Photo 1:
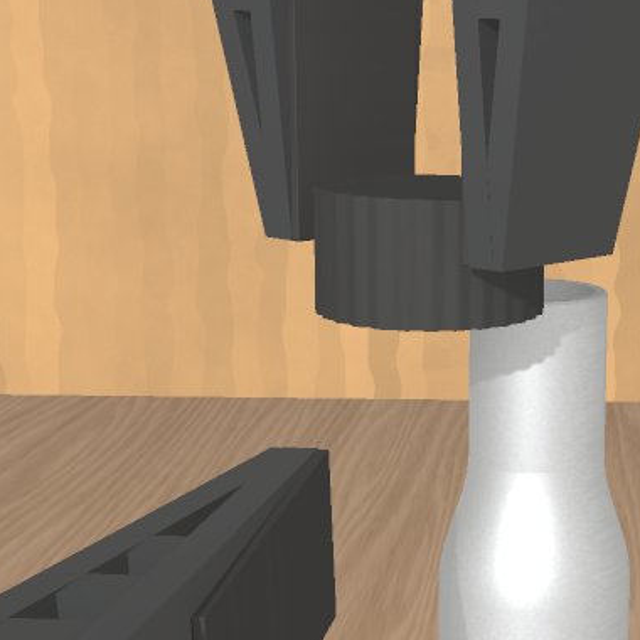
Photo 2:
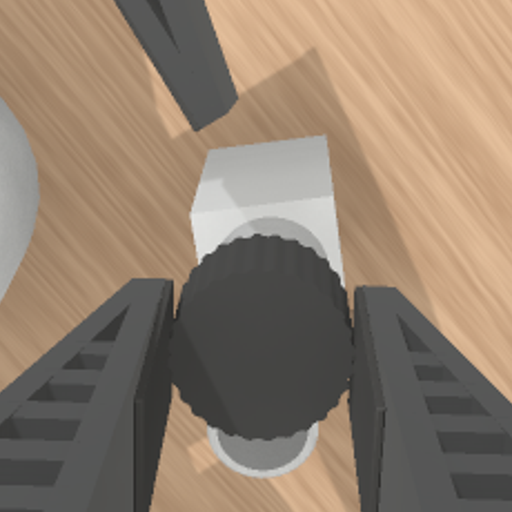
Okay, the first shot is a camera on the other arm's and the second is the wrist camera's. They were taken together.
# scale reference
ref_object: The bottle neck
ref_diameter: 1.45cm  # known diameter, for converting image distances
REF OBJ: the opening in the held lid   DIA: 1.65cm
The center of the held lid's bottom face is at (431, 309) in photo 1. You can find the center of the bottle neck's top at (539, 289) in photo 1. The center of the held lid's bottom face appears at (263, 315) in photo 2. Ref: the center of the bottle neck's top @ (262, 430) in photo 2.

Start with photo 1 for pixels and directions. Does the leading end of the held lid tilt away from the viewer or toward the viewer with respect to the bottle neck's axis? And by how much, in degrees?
0°

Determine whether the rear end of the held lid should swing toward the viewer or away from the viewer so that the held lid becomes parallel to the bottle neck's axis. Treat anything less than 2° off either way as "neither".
neither

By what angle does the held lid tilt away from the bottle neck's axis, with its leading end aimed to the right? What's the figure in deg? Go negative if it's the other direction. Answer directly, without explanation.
0

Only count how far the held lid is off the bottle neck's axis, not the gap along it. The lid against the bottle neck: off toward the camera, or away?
toward the camera

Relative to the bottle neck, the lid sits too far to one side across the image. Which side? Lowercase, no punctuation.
left

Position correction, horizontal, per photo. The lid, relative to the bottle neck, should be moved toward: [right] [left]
Right
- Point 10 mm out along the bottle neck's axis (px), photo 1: (540, 196)
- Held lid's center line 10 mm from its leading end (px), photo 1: (431, 207)
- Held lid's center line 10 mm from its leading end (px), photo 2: (261, 349)
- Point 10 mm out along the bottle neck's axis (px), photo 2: (260, 471)
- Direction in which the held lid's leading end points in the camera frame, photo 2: [0.00, -0.28, 0.96]
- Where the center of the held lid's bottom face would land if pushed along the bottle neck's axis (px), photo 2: (263, 314)
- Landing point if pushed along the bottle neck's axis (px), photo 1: (431, 310)
